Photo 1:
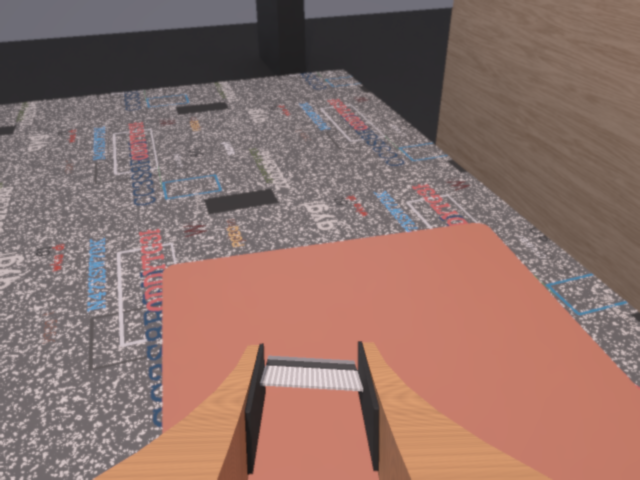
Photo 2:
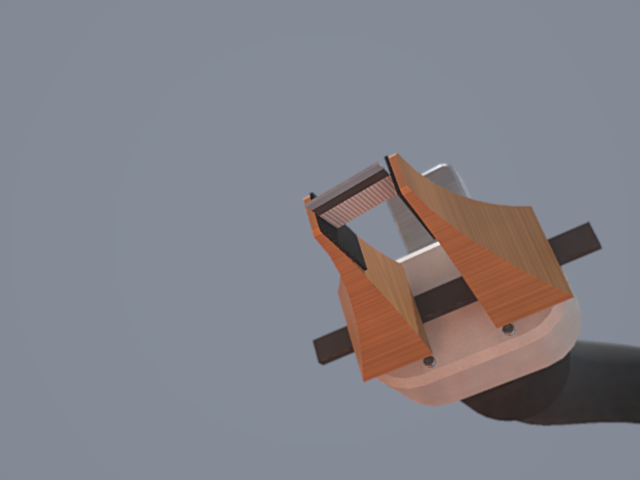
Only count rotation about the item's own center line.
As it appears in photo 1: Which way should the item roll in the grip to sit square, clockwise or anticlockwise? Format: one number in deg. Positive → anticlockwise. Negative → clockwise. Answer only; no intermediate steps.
+5

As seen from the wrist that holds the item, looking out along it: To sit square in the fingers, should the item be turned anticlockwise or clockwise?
Anticlockwise

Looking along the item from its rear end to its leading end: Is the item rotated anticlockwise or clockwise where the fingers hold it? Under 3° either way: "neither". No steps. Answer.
Clockwise
